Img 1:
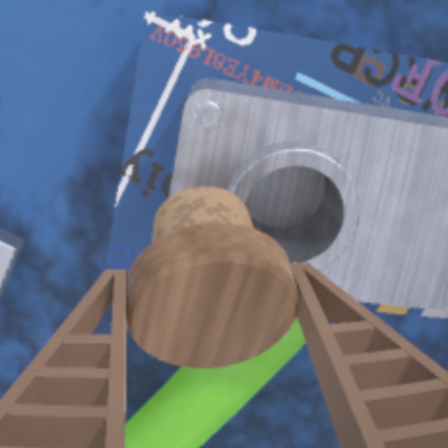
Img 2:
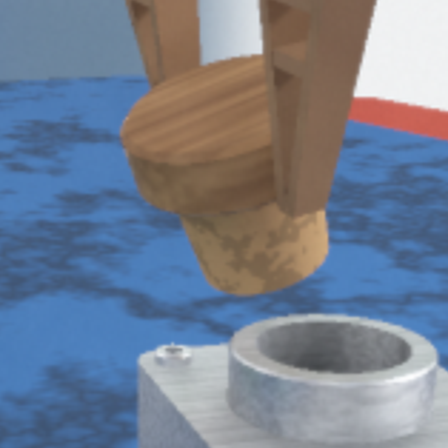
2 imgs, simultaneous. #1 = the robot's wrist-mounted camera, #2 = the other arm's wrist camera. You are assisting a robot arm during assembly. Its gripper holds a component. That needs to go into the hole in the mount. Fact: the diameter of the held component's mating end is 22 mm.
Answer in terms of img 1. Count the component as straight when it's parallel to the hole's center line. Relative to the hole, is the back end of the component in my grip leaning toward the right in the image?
Yes
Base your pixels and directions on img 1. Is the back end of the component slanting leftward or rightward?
It slants rightward.
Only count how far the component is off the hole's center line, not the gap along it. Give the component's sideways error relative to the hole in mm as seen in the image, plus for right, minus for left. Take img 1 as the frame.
-19.8 mm
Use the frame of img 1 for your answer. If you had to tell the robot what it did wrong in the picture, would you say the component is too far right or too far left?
I'd say it's too far left.
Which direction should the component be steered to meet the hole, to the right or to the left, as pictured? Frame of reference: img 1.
It should be steered to the right.
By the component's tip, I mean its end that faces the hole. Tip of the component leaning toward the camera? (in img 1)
Yes
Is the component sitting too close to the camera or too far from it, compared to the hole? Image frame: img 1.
Too close
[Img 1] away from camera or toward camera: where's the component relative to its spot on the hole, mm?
toward camera, 4.4 mm
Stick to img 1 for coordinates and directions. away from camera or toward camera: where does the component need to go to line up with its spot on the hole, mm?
away from camera, 4.4 mm
